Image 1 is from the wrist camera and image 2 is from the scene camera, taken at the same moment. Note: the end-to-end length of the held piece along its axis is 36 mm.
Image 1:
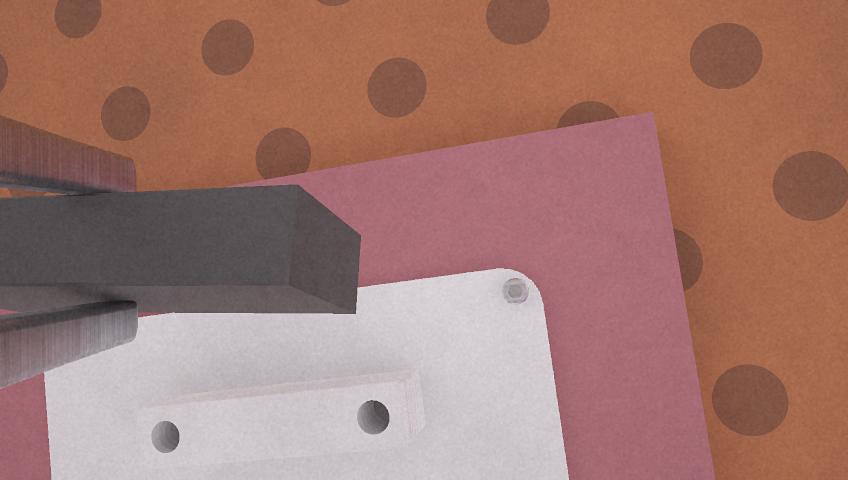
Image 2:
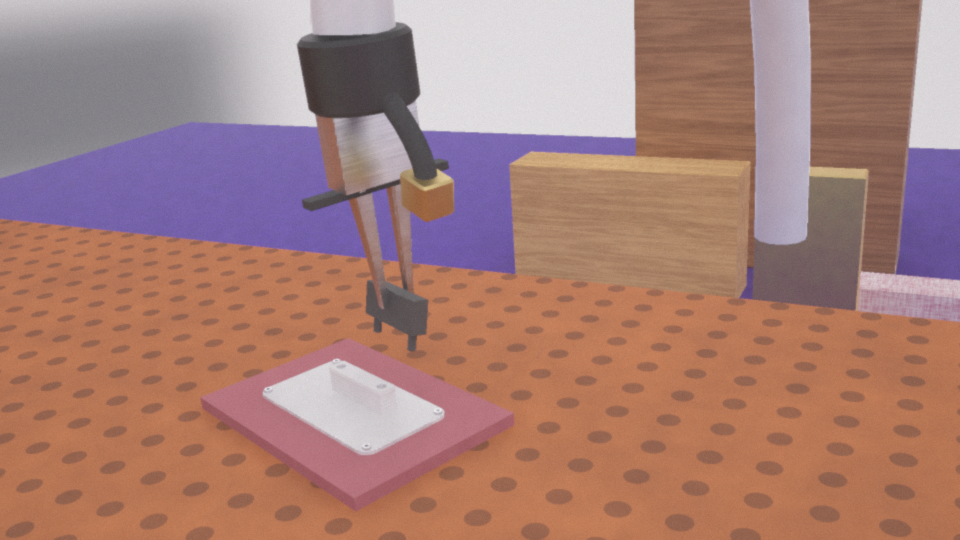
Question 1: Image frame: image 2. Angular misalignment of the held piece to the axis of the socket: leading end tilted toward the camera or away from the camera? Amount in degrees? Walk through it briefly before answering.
Leading end at (394, 340)
30 mm back along its center line: (396, 298)
If it were straight, that would be at (389, 300)
The difference has a component of 1.9 px away from the camera
At about 0.54 px/mm, that's 1.9 / 0.54 = 3.5 mm
Its back end leans asin(3.5 / 30) = 7° that way, so its leading end points toward the camera
Answer: 7 deg toward
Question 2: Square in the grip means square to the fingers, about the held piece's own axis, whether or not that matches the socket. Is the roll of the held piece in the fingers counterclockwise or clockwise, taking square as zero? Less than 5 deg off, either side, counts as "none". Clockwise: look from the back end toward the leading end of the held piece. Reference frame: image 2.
none
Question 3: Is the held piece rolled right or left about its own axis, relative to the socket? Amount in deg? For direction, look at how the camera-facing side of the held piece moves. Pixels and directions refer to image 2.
7 deg left
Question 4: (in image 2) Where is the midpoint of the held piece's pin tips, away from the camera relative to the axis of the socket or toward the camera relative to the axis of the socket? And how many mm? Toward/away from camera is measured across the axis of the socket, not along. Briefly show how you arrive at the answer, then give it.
Image 2: leading end at (394, 340), socket at (361, 376)
Image 1: leading end at (221, 289), socket at (265, 427)
Let g be the gap along the axis, d the offset away from image 2's camera, and s the offset to the right in image 2
s ≈ 25.0 mm
In image 2 it looks 20.8 mm out along the axis: 0.9 g + 0.44 d - 0.01 s = 20.8
In image 1 it looks -25.8 mm across the axis (down is positive): -0.81 d - 0.58 s = -25.8
Solving: g = 16.6 mm, d = 14.0 mm
Answer: 14.0 mm away
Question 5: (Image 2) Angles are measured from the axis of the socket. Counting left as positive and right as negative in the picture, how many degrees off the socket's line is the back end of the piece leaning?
-9°
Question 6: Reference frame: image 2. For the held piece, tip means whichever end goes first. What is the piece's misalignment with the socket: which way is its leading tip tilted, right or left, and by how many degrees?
Left, 9 degrees
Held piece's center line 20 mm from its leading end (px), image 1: (150, 266)
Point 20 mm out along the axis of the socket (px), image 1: (214, 454)
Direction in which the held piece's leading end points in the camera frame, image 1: [0.22, 0.25, 0.94]
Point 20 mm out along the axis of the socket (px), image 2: (357, 349)
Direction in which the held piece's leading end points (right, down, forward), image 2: [-0.07, 0.97, 0.21]
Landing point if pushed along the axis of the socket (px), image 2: (396, 362)
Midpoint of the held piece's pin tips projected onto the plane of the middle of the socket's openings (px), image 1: (262, 288)
